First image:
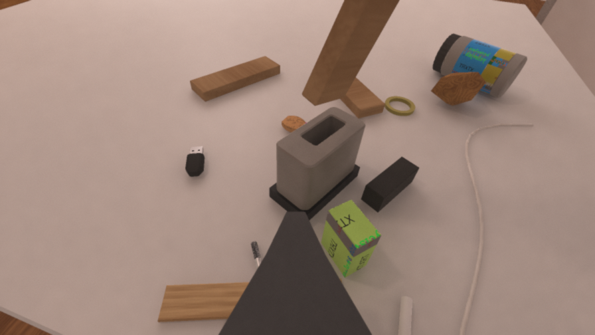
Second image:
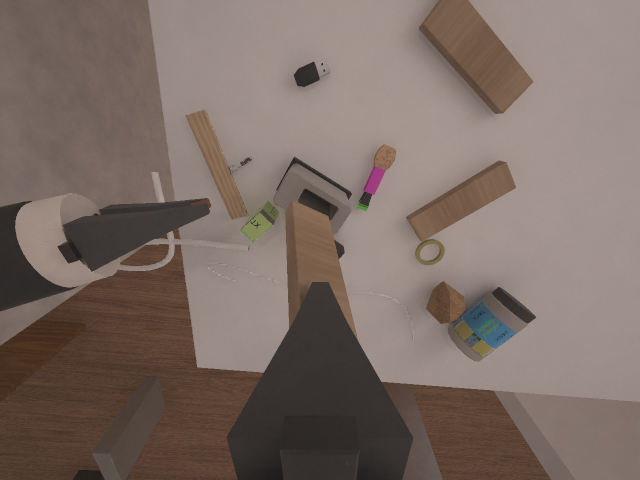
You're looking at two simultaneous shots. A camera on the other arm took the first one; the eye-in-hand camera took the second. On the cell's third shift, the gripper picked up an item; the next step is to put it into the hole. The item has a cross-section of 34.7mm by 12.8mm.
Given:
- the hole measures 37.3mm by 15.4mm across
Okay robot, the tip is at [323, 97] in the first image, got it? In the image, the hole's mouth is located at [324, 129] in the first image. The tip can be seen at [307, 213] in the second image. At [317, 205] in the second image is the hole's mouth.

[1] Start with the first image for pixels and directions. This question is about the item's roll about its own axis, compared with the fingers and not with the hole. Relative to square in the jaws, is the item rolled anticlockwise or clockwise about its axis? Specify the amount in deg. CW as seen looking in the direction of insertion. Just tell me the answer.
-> Clockwise, 30°
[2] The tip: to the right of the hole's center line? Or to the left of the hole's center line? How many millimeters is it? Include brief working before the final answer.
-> Tip at [323, 97], hole at [324, 129]
Gap along the axis ≈ 32.7 mm
Pushed straight in, it lands at [318, 135]
Its miss has a component of 4.9 px to the left
Scale that way ≈ 1.34 px/mm
Offset = 4.9 / 1.34 = 3.7 mm
Answer: Left, 3.7 mm
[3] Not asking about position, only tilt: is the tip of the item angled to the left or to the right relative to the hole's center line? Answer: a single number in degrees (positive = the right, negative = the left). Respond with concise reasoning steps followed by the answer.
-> Tip at [323, 97]
50 mm back along its center line: [362, 20]
If it were straight, that would be at [334, 15]
The difference has a component of 29.5 px to the right
At about 1.87 px/mm, that's 29.5 / 1.87 = 15.8 mm
Its tail end leans asin(15.8 / 50) = 18° that way, so its tip points to the left
Answer: -18
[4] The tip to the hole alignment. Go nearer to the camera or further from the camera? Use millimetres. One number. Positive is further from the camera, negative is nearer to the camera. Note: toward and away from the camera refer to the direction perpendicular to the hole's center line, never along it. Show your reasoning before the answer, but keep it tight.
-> The first image: tip at [323, 97], hole at [324, 129]
The second image: tip at [307, 213], hole at [317, 205]
Let g be the gap along the axis, d the offset away from the first image's camera, and s the offset to the right in the first image
s ≈ -3.7 mm
In the first image it looks 20.5 mm out along the axis: 0.78 g + 0.62 d + 0.01 s = 20.5
In the second image it looks -8.5 mm across the axis (right is positive): 1.0 d + 0.09 s = -8.5
Solving: g = 32.8 mm, d = -8.2 mm
Answer: 8.2
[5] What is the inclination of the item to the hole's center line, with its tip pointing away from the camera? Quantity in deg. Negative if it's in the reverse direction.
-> -6
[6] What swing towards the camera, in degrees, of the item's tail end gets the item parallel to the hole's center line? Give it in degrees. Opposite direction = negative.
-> 6
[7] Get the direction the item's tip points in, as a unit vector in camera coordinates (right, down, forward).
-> [-0.37, 0.68, 0.63]
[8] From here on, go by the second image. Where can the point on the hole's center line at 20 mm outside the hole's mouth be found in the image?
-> [317, 212]
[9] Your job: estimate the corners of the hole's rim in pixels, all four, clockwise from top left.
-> [304, 188], [338, 208], [330, 221], [296, 202]
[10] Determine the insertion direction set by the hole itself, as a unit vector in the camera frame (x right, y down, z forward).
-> [0.00, -0.42, 0.91]
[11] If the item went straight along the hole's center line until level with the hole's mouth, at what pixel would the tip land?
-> [308, 202]
